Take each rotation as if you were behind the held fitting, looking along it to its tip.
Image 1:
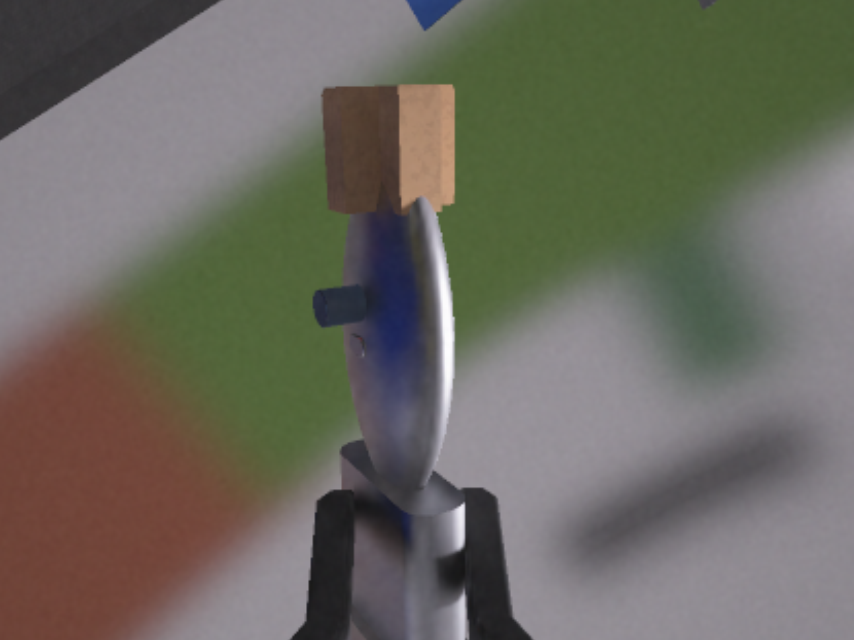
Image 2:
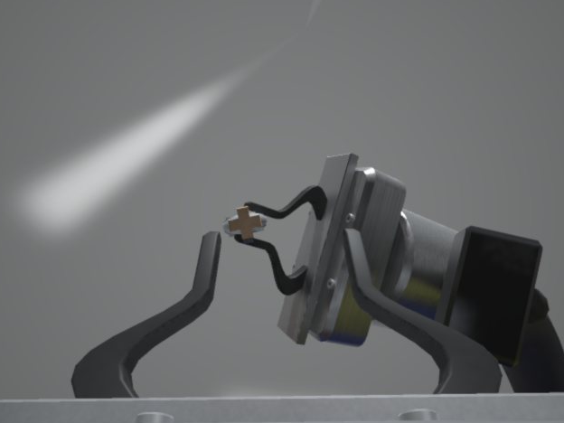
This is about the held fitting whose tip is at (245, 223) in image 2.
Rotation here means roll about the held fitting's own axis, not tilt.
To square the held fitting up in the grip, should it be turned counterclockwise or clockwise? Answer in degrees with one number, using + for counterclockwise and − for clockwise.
28
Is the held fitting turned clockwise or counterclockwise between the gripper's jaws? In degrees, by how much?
clockwise, 28°
